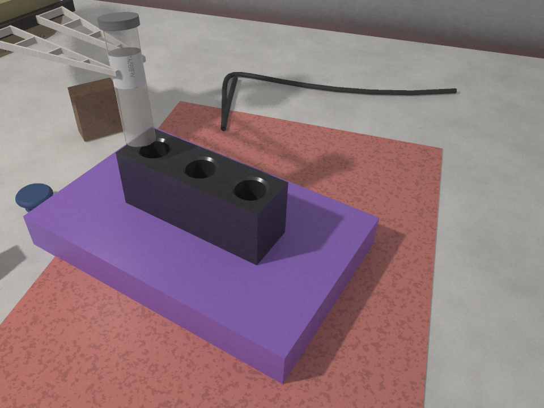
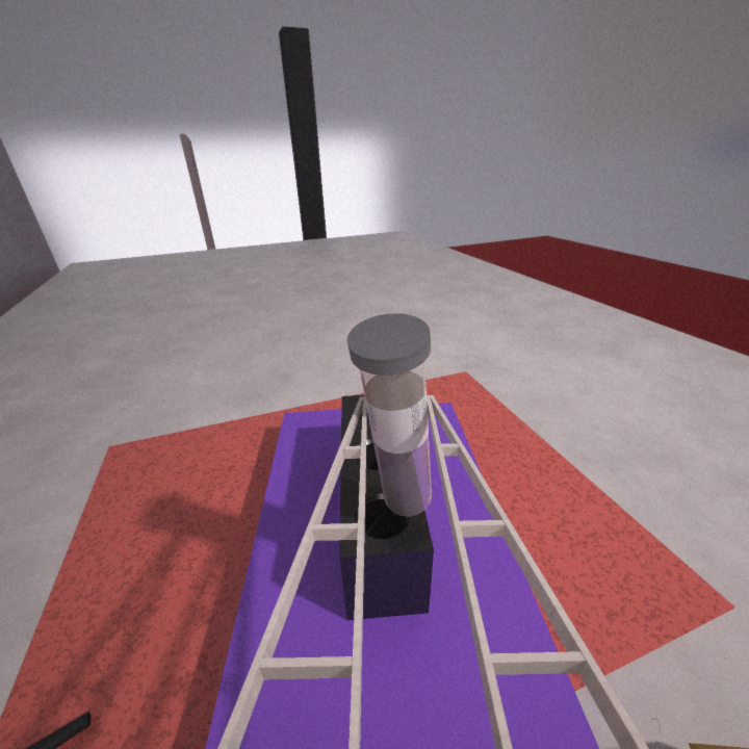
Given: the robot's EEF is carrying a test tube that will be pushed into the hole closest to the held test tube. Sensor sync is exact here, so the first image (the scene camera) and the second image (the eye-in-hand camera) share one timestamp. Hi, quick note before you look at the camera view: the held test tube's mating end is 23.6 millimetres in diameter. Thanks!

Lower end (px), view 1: (141, 141)
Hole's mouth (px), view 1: (154, 147)
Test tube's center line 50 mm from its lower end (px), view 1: (129, 79)
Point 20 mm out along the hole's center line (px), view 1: (151, 127)
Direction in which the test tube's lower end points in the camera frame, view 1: [0.04, 0.85, 0.53]
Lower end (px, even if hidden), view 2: (407, 495)
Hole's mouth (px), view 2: (382, 515)
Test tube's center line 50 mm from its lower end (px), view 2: (399, 426)
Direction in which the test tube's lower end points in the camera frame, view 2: [0.12, 0.77, 0.62]
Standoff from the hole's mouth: 13.9 mm
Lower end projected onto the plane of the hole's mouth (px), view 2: (407, 514)
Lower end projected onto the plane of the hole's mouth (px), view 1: (143, 155)
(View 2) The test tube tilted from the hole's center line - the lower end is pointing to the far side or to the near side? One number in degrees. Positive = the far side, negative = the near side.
+9
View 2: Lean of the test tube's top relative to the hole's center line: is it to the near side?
Yes
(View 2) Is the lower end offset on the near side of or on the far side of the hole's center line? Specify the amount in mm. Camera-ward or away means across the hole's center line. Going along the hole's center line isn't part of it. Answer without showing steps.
Far side, 0.6 mm
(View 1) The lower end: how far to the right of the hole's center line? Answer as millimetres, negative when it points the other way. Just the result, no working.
-9.8
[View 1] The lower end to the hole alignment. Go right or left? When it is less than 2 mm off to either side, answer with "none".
Right
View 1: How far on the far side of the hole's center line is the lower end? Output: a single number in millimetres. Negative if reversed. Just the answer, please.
-8.3
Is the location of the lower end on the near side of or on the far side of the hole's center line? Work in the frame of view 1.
Near side
